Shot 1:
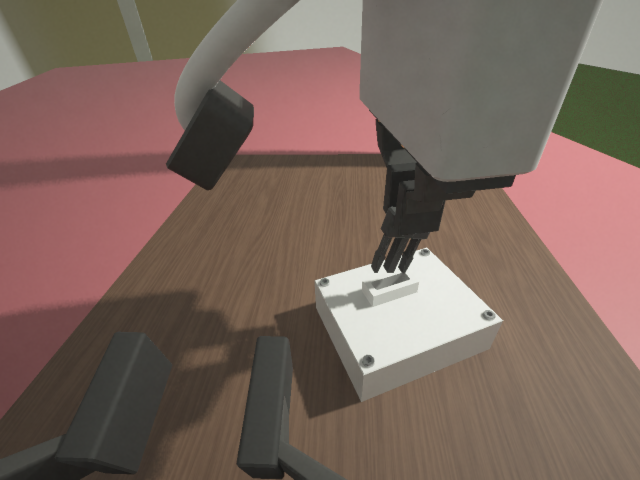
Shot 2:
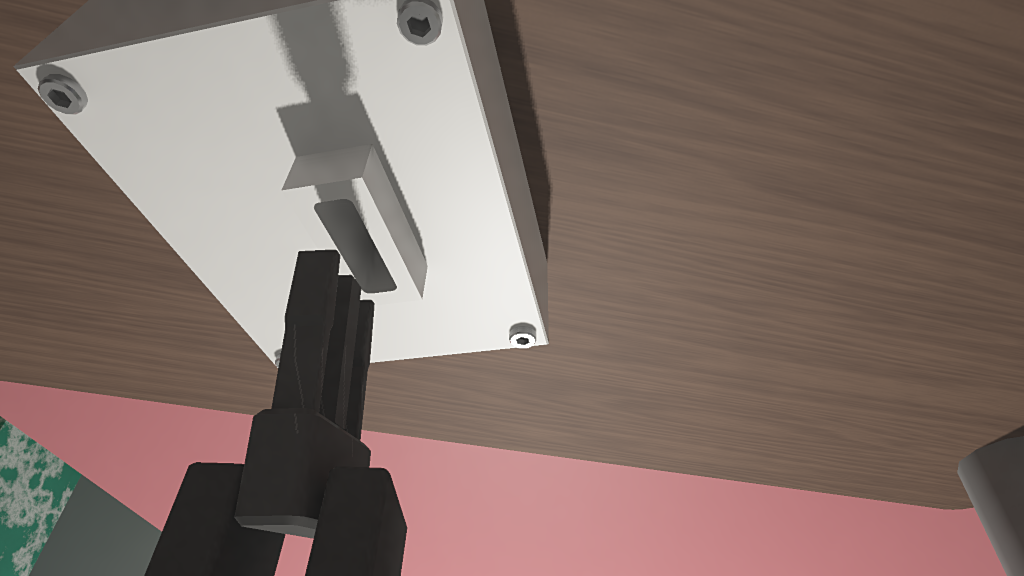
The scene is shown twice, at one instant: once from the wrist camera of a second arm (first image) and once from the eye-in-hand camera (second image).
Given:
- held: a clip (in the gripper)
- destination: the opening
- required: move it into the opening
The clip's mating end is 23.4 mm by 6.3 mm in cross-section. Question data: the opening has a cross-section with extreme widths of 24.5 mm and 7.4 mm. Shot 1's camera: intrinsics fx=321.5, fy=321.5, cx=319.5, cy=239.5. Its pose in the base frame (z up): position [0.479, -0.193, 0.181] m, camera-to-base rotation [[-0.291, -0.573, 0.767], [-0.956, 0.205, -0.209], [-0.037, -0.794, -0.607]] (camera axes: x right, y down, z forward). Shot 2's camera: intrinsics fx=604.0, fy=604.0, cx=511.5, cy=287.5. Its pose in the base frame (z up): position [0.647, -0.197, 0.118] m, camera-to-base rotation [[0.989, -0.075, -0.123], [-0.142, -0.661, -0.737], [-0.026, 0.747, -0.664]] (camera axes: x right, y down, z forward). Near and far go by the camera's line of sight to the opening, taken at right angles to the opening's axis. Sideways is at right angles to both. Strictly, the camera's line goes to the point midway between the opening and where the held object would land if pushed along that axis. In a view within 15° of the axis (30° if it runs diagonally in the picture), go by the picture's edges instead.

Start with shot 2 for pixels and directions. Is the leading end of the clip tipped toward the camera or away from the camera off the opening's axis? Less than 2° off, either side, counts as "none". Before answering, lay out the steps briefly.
If it were straight, the clip would be seen about 50° from end-on
It's seen about 64° from end-on
Its tail end leans 64 - 50 = 14° away from the camera, so its leading end points toward the camera
Answer: Toward
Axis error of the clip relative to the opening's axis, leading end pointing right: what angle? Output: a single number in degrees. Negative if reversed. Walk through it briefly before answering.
Leading end at (339, 280)
30 mm back along its center line: (315, 457)
If it were straight, that would be at (293, 438)
The difference has a component of 27.1 px right
At about 7.12 px/mm, that's 27.1 / 7.12 = 3.8 mm
Its tail end leans asin(3.8 / 30) = 7° that way, so its leading end points left
Answer: -7
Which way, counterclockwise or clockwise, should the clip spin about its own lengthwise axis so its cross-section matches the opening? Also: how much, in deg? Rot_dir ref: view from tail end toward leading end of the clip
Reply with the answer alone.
7° counterclockwise
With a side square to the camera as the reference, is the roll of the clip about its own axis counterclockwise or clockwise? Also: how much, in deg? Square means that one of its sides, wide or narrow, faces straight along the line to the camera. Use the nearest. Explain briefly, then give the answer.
Across its leading end, its midline runs from (322, 281) to (357, 279)
Square to the camera, that would run from (320, 277) to (358, 282)
So it's rolled about 23° counterclockwise
Answer: 23° counterclockwise
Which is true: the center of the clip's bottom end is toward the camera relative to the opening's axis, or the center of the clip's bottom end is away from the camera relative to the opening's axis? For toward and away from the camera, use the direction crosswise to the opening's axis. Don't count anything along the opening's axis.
Toward
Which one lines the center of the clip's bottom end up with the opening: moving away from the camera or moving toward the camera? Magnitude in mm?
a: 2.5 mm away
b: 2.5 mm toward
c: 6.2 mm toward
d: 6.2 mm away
a
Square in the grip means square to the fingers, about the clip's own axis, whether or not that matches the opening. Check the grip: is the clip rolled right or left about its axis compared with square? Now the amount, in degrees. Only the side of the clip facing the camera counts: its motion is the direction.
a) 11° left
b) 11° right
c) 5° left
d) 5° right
c
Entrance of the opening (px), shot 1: (390, 280)
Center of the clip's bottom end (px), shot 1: (388, 269)
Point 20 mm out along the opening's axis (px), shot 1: (393, 256)
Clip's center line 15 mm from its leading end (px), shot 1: (396, 250)
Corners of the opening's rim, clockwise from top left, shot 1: (370, 282), (404, 271), (410, 279), (376, 290)
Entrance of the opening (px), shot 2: (358, 250)
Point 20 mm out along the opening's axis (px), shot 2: (334, 335)
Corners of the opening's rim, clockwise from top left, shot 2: (310, 203), (350, 197), (399, 290), (364, 294)
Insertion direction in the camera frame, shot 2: [0.03, -0.75, 0.66]
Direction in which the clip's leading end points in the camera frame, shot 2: [-0.01, -0.90, 0.44]
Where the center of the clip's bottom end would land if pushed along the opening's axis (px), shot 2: (351, 238)
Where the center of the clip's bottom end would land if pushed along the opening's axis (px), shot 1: (386, 282)
